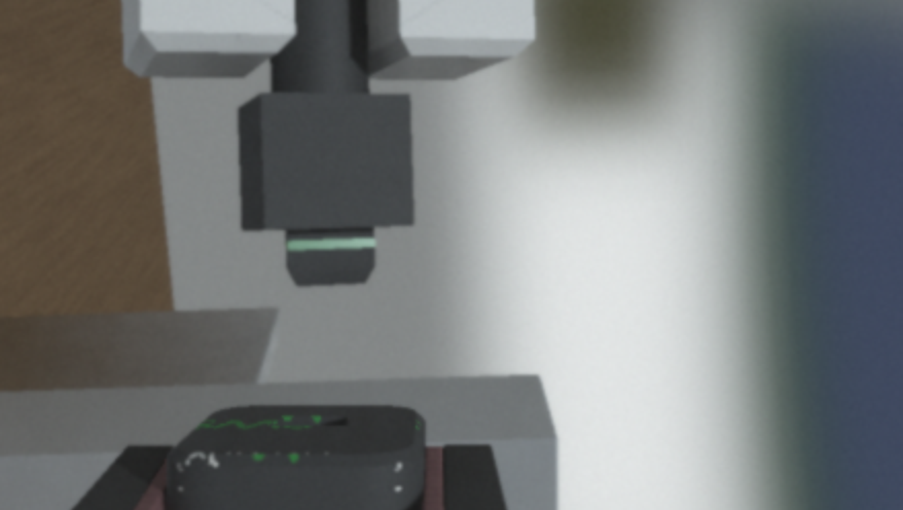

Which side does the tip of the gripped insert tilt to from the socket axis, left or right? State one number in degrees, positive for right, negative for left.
1
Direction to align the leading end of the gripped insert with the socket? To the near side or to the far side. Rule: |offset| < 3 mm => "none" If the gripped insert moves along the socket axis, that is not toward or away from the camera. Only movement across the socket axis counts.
far side
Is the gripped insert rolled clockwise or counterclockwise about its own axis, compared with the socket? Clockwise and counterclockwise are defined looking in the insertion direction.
counterclockwise
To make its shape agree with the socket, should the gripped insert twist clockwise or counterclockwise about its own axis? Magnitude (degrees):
20 deg clockwise
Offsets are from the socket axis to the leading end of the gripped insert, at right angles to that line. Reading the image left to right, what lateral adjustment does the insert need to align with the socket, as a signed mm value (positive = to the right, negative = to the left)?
-1.8 mm
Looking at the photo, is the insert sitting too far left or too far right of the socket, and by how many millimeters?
Too far right, 1.8 mm
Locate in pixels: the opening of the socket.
[311, 421]
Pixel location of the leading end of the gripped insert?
[326, 284]
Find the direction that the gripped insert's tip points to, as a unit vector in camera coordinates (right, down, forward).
[0.03, 1.00, 0.01]
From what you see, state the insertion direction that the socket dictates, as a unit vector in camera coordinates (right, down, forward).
[0.01, 1.00, 0.02]
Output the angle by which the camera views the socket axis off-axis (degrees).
80
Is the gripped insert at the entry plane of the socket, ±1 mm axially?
no
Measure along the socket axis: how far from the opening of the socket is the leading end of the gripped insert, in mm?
16.2 mm
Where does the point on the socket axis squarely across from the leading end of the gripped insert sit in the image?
[310, 277]
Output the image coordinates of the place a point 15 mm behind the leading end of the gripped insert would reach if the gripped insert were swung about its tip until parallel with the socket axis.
[325, 134]
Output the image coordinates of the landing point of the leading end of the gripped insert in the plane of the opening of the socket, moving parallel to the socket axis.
[328, 445]
